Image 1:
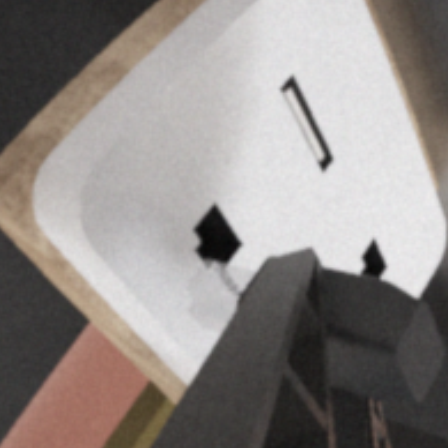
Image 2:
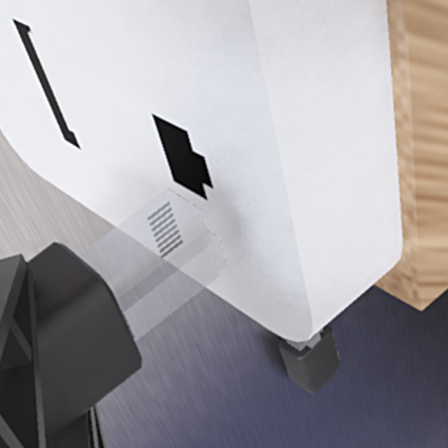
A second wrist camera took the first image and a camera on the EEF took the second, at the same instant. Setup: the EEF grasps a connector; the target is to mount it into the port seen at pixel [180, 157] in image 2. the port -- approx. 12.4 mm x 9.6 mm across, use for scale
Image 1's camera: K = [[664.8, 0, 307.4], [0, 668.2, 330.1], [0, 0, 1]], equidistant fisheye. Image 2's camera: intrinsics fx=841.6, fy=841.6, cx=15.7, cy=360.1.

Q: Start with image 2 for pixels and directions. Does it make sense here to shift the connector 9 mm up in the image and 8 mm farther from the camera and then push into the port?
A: Yes. It's already straight, so go ahead.
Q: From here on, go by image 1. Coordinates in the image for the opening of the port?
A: (218, 237)
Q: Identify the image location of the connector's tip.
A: (209, 293)
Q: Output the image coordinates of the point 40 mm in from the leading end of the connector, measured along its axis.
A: (404, 349)
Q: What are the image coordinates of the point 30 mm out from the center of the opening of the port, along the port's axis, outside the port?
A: (343, 267)
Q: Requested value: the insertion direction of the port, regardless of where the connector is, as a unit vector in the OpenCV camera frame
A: [-0.76, -0.26, 0.59]
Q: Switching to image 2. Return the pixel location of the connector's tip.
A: (195, 231)
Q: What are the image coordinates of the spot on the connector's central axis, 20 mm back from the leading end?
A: (70, 328)
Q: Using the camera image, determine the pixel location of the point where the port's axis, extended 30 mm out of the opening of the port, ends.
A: (9, 295)
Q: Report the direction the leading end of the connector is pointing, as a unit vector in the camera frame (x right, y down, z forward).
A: [0.79, -0.61, 0.09]
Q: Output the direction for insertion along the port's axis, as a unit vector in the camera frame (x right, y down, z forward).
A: [0.77, -0.63, 0.11]
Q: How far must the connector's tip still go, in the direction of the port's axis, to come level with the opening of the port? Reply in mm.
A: 8 mm
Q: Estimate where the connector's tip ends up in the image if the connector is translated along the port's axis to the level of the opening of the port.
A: (243, 192)
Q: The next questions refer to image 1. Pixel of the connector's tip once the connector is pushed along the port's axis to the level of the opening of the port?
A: (181, 284)
